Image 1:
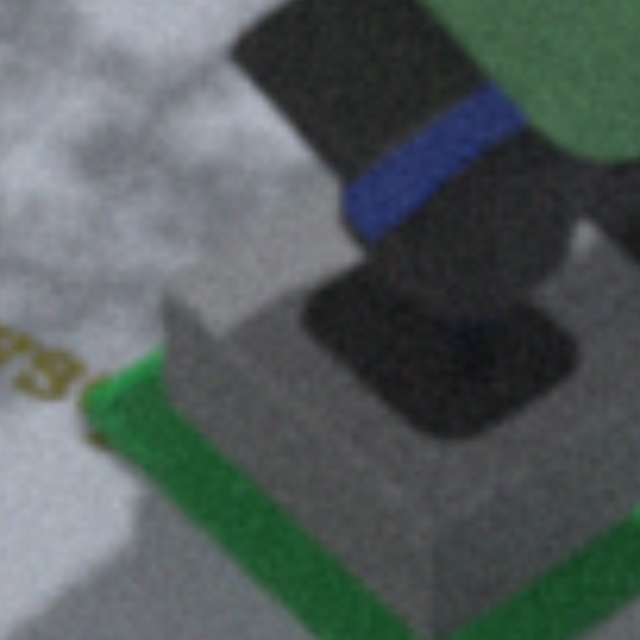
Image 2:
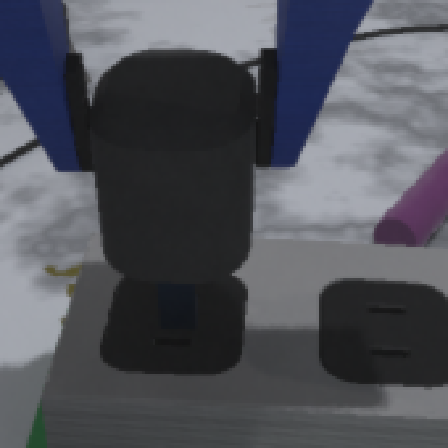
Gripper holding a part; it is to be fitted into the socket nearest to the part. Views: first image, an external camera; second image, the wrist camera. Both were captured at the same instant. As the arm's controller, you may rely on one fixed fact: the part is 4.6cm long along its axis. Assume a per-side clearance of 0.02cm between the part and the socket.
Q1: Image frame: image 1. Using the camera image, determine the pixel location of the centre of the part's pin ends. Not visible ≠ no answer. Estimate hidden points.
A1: (437, 306)

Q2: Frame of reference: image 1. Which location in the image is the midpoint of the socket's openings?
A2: (440, 333)

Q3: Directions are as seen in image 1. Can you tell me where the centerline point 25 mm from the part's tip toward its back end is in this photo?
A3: (463, 183)

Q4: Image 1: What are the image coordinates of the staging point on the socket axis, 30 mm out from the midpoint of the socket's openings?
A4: (441, 159)

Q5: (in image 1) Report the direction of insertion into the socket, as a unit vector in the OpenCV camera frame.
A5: [0.03, 0.75, 0.66]

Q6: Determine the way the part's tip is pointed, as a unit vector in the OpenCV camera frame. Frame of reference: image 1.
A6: [-0.09, 0.65, 0.75]

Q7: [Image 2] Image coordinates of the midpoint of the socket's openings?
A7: (175, 318)

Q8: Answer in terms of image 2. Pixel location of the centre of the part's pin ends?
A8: (181, 301)

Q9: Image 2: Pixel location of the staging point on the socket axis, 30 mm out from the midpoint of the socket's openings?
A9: (171, 172)

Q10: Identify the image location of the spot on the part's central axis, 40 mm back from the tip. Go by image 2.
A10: (174, 120)

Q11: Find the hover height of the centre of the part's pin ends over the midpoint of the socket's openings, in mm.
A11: 2.7 mm

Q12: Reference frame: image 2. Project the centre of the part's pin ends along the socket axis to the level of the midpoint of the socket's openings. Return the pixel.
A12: (182, 313)

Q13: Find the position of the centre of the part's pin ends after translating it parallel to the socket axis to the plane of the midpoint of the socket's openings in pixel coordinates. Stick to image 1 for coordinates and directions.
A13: (437, 322)

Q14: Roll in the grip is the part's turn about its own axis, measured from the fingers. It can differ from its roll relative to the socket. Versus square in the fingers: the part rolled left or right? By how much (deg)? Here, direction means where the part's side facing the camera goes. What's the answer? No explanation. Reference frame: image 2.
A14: left, 5°

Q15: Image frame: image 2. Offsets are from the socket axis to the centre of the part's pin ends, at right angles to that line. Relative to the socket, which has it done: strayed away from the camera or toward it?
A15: away

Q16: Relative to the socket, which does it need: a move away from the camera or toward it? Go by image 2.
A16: toward

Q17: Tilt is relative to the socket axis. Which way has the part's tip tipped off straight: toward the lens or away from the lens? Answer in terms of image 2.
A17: Away from the lens, by 10°.

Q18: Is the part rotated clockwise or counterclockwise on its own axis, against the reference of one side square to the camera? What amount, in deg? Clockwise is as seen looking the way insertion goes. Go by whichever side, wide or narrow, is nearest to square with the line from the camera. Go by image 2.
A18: clockwise, 7°

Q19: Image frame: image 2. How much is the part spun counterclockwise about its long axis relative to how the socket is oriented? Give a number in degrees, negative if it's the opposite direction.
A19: 0

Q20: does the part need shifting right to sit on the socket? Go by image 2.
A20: no

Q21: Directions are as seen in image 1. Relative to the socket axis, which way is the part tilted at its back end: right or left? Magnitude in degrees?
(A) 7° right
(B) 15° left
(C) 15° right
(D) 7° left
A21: A

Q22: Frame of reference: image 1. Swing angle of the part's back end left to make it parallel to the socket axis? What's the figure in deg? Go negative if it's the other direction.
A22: +7

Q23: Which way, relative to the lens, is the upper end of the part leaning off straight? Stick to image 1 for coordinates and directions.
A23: Toward the lens

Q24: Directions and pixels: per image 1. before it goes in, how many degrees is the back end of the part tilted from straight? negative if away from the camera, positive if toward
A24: +7°
